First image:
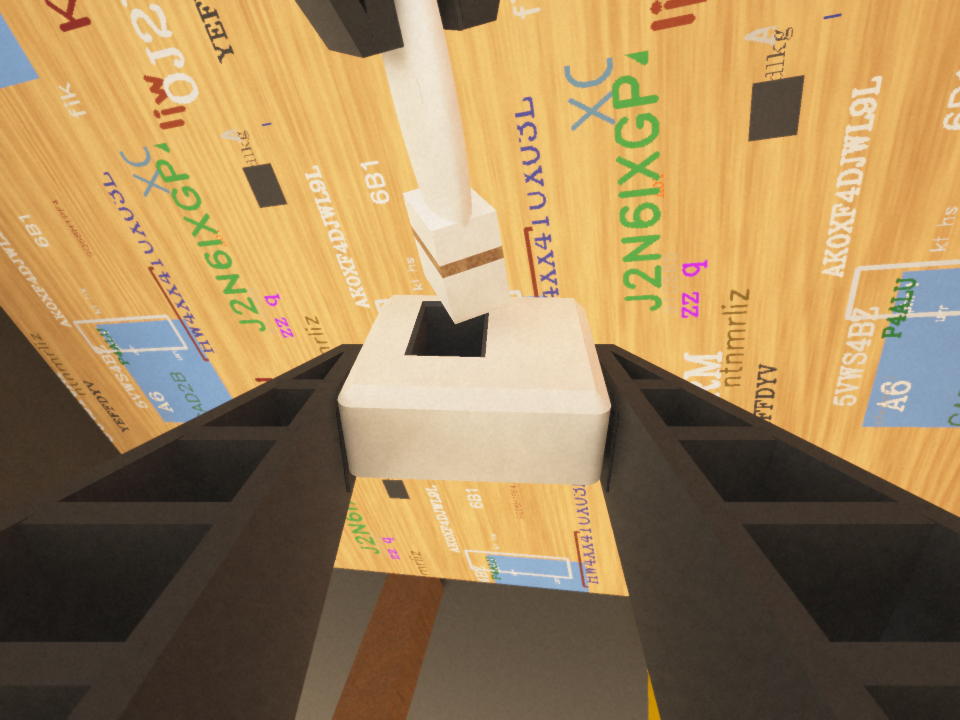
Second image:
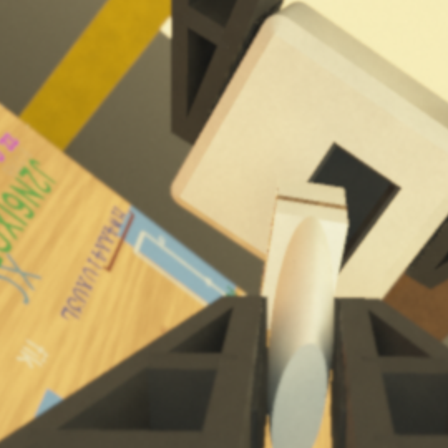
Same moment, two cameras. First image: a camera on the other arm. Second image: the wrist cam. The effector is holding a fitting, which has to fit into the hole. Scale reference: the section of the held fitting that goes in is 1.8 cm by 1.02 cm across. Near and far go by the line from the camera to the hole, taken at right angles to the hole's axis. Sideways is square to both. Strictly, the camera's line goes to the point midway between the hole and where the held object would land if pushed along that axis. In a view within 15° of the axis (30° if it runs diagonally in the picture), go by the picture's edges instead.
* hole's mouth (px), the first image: (450, 326)
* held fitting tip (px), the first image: (465, 291)
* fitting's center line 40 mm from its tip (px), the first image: (409, 37)
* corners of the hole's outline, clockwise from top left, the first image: (425, 302), (485, 303), (480, 354), (409, 353)
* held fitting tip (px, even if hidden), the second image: (302, 235)
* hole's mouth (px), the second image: (333, 214)
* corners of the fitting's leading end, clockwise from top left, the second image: (280, 179), (341, 189), (322, 287), (264, 278)
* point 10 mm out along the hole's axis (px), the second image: (320, 238)
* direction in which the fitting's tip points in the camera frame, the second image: [0.00, -0.43, 0.90]
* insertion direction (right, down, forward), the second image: [0.21, -0.45, 0.87]
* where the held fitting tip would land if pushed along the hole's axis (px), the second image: (308, 223)
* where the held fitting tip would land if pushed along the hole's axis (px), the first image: (466, 317)

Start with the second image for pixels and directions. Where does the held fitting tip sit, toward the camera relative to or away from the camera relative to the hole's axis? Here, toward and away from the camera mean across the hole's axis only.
away

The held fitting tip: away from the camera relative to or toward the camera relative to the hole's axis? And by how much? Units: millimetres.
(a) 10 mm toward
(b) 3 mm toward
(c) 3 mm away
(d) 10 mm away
c

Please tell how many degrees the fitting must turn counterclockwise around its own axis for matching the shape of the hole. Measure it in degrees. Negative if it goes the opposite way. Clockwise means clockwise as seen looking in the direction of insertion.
-22.4

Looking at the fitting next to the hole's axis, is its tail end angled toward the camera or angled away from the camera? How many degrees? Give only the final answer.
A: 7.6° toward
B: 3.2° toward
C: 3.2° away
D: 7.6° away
A

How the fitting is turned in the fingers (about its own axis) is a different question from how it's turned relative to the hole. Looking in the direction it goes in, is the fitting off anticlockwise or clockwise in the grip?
clockwise

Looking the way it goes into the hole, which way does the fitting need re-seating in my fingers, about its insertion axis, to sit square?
Counterclockwise

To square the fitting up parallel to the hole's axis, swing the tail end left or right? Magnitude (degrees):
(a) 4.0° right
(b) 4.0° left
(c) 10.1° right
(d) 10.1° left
d

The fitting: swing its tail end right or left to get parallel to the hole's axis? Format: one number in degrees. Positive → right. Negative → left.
-10.1

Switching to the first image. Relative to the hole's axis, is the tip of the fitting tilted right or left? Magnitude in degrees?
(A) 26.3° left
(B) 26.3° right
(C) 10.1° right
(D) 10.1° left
C

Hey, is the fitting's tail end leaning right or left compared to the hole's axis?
left

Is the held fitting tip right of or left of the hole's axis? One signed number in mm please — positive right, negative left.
3

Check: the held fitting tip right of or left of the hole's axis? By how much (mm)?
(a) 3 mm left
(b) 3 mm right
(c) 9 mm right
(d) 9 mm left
b
